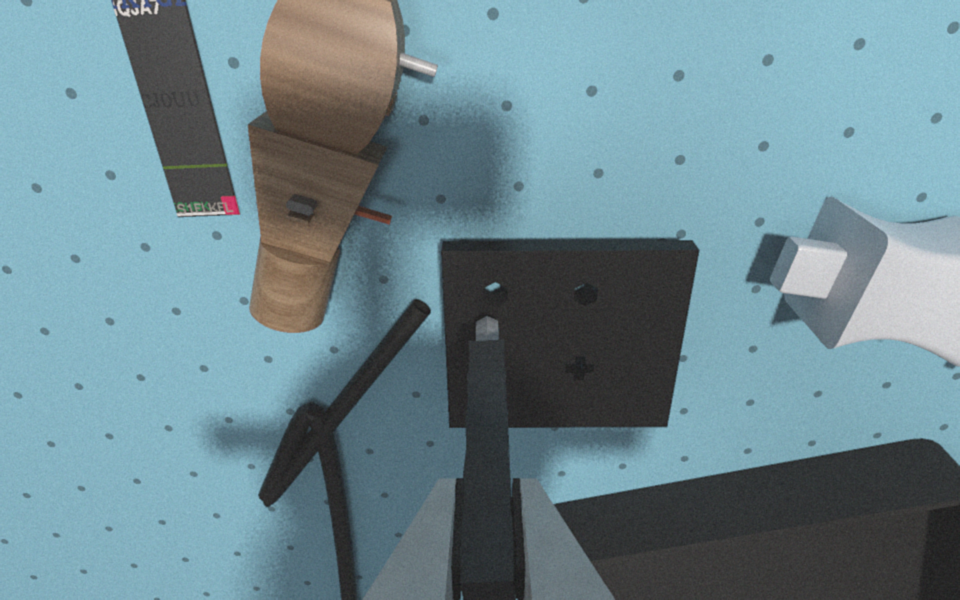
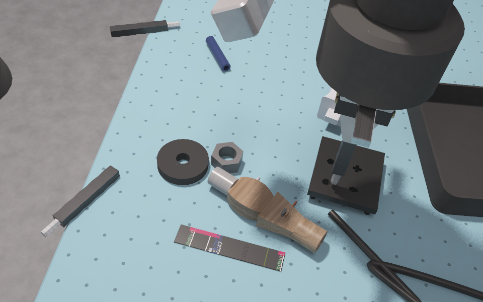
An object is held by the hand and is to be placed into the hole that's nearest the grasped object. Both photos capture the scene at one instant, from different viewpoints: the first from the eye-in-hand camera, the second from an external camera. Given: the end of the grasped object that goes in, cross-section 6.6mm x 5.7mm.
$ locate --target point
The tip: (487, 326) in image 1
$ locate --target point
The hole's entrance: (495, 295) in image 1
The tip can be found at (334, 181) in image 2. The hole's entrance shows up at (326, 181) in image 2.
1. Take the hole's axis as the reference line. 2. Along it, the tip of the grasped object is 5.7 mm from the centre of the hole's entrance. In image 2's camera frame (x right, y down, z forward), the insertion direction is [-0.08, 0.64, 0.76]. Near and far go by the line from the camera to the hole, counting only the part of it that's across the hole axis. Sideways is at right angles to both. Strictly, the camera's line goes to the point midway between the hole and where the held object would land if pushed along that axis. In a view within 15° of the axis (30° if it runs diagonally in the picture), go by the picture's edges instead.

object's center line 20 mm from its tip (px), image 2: (339, 167)

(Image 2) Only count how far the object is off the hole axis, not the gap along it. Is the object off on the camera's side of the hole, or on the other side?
the camera's side

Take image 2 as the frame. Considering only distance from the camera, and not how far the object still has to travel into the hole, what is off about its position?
It is too close to the camera
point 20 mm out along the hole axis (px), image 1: (496, 335)
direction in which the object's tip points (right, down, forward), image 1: [0.00, -0.49, 0.87]
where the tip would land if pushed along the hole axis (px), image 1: (487, 315)
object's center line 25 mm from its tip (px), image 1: (487, 383)
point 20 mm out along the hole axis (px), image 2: (331, 167)
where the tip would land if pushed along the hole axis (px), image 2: (332, 185)
